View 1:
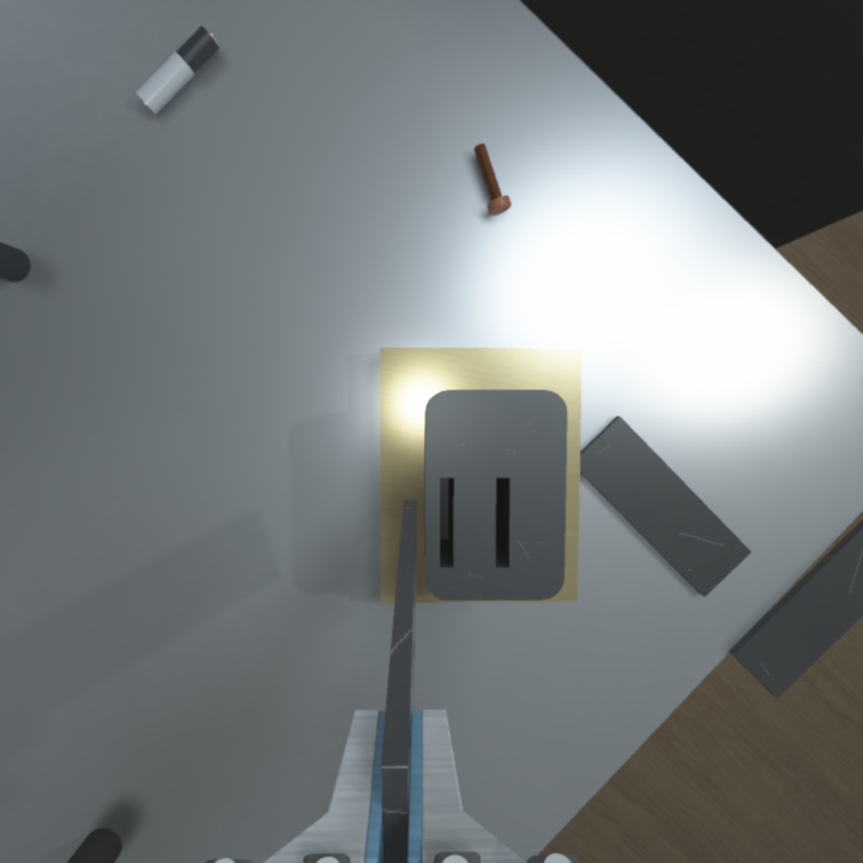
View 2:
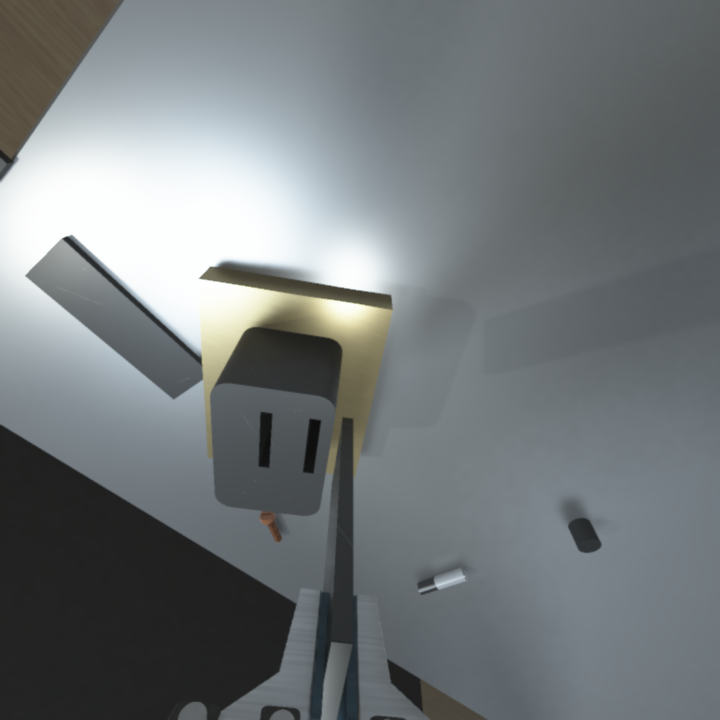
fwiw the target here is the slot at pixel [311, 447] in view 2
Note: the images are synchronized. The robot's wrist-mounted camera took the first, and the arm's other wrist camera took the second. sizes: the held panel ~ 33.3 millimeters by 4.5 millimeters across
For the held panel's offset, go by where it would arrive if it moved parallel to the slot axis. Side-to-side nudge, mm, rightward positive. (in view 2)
-13.6 mm
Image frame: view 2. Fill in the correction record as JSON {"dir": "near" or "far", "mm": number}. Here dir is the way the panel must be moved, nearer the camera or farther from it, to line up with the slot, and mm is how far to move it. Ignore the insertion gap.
{"dir": "far", "mm": 4.9}
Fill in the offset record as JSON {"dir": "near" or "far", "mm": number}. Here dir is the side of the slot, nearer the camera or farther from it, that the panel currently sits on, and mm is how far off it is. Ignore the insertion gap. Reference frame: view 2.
{"dir": "near", "mm": 4.9}
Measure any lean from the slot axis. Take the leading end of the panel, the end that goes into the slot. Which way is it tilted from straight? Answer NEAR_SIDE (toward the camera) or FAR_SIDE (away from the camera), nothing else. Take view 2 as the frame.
FAR_SIDE
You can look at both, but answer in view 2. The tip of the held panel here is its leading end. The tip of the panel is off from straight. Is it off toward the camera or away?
away
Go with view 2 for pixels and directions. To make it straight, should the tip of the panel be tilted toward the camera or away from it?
The tip should be tilted 15° toward the camera.
